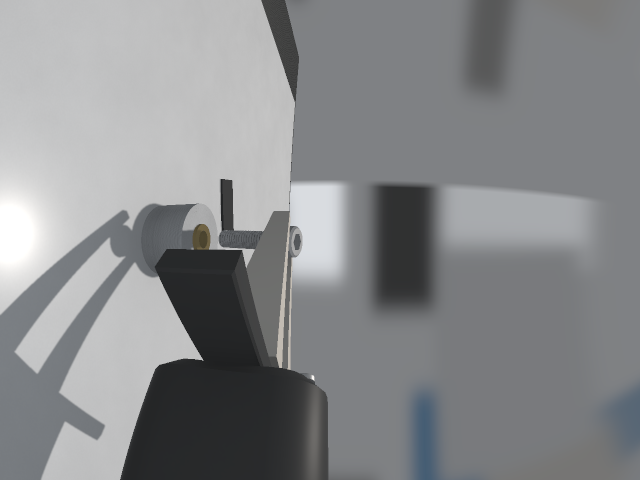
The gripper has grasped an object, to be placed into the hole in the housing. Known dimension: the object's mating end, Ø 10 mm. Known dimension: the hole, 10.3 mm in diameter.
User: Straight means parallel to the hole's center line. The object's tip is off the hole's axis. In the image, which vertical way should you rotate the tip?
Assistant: Down
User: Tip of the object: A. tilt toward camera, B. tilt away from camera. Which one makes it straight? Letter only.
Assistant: A
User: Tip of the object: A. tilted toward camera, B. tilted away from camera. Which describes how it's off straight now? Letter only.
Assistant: B
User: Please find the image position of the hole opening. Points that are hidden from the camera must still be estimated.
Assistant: [203, 239]
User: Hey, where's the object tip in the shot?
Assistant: [223, 238]
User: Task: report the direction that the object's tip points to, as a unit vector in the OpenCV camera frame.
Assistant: [-0.95, -0.03, 0.32]
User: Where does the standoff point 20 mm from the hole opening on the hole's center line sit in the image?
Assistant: [234, 239]
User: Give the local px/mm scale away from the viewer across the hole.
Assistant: 0.8
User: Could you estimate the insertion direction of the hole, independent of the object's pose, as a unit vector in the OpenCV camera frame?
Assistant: [-1.00, -0.01, 0.09]
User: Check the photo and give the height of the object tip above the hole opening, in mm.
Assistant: 13.6
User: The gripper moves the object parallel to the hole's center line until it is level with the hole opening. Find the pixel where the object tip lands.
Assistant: [203, 238]
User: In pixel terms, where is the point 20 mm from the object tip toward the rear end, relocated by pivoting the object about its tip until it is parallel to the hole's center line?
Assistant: [256, 239]
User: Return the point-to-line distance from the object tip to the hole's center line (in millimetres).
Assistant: 0.7
